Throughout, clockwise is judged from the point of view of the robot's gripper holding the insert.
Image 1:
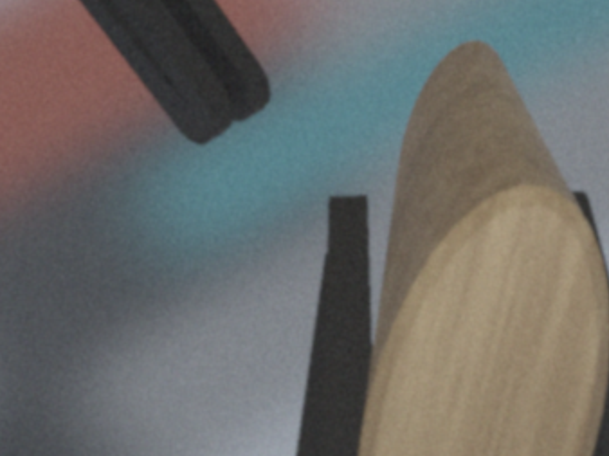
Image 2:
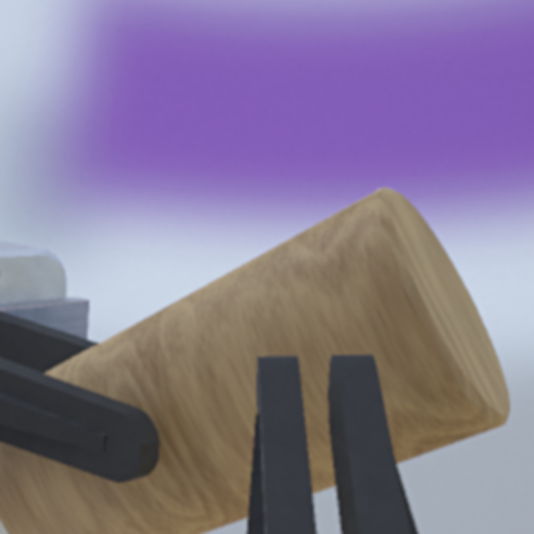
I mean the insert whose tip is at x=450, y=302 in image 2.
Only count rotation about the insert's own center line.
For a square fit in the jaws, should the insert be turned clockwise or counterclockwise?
Counterclockwise
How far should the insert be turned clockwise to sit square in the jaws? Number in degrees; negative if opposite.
-13
